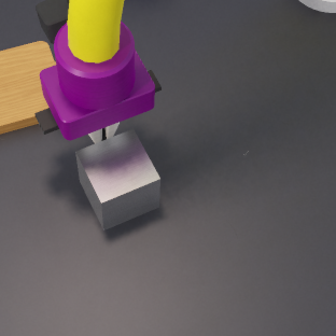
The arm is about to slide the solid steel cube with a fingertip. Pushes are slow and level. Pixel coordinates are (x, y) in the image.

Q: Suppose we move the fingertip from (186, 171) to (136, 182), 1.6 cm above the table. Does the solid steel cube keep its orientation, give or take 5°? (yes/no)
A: yes
